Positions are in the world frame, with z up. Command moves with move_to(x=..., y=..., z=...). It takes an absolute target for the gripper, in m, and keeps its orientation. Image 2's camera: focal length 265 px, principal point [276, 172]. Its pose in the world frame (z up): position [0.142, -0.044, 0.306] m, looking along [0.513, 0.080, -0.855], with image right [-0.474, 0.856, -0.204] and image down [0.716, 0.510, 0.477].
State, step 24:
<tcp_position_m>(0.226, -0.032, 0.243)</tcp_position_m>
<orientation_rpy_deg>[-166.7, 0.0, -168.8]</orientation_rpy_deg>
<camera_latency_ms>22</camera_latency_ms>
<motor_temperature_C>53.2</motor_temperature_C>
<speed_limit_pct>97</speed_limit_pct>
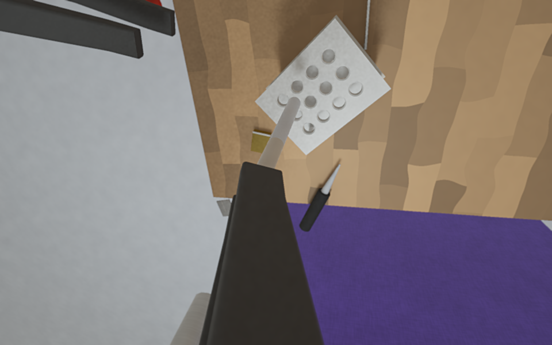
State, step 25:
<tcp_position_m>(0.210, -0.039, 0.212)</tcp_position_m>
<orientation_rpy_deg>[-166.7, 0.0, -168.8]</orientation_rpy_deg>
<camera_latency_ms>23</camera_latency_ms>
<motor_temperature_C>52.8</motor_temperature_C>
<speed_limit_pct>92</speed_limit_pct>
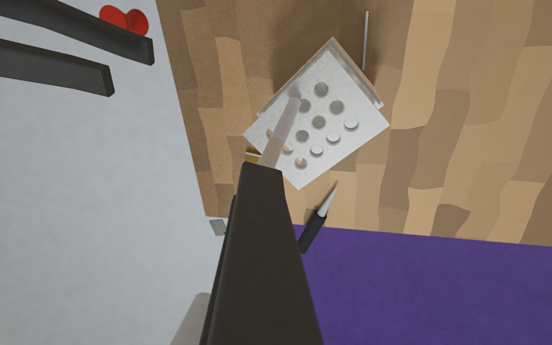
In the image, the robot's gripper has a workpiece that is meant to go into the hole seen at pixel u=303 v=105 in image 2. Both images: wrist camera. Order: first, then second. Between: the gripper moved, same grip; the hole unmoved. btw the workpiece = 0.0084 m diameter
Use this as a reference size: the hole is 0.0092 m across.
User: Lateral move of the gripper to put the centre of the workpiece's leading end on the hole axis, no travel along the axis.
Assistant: move_to(x=0.210, y=-0.033, z=0.212)

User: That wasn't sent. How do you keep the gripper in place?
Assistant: move_to(x=0.210, y=-0.039, z=0.212)

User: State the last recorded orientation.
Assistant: [-166.7, 0.0, -168.8]

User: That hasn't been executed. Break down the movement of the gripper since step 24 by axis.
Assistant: (-0.016, -0.007, -0.031)
